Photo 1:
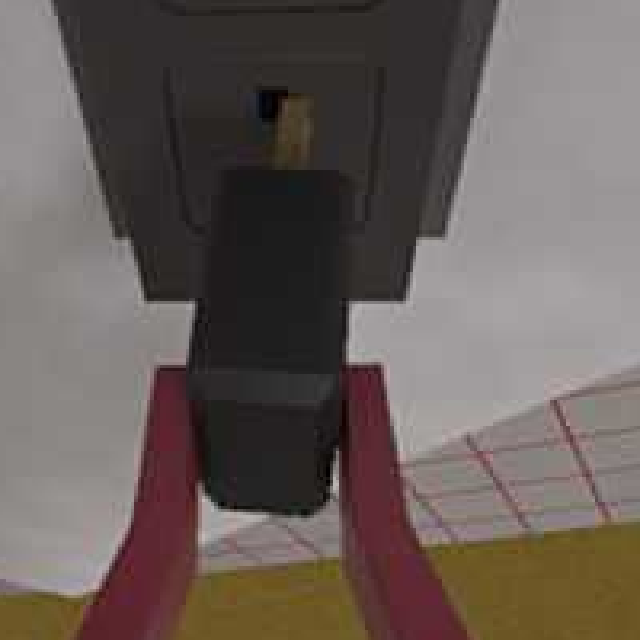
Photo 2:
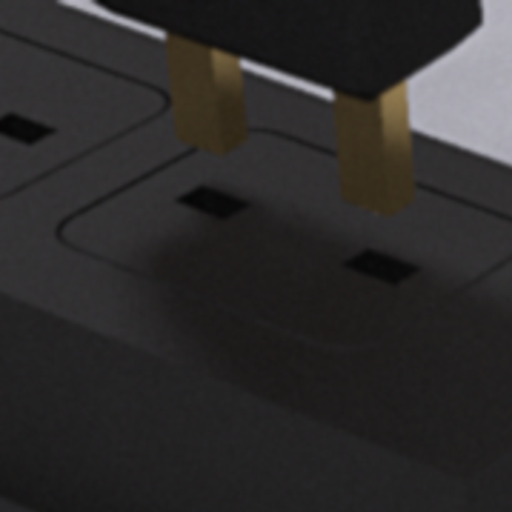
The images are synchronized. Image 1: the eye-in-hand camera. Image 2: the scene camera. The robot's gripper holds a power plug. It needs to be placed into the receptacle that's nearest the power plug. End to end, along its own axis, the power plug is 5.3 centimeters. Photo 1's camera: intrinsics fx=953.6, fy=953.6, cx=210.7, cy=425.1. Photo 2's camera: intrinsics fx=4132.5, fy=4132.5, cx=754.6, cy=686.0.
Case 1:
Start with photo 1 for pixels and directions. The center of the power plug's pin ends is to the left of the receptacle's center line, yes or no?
No

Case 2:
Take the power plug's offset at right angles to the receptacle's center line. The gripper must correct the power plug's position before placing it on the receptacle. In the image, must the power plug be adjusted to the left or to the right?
To the left

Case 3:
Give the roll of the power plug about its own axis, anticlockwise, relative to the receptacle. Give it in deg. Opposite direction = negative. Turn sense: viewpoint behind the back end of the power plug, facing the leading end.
-1

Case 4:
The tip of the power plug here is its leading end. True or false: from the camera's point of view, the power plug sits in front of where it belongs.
True

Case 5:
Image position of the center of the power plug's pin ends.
[294, 165]

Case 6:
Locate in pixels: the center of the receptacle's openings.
[274, 155]

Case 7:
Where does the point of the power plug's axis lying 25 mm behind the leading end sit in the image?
[280, 294]

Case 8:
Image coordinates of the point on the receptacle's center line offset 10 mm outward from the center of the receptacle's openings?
[273, 204]

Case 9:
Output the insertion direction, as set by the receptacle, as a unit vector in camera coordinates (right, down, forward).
[0.05, -0.89, 0.45]

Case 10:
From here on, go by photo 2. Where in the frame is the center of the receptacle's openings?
[296, 234]

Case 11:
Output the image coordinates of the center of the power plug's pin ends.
[294, 173]

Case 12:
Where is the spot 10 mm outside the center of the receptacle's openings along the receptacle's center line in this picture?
[294, 145]

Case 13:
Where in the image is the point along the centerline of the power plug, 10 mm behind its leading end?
[286, 86]

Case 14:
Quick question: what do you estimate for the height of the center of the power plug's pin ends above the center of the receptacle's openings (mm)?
5 mm

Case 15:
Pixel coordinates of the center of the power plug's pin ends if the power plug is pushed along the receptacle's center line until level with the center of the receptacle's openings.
[295, 213]

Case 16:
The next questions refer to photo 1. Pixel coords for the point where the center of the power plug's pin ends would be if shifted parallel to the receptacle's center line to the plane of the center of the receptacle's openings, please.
[295, 143]
